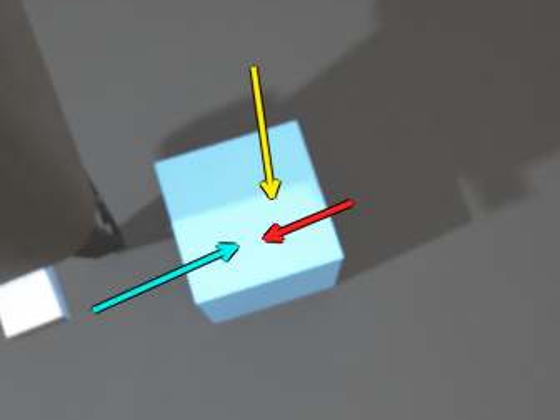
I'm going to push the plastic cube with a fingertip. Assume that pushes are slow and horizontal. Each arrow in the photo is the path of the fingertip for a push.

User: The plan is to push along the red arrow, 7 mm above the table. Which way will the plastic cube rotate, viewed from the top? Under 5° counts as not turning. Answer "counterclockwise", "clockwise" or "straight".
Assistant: straight
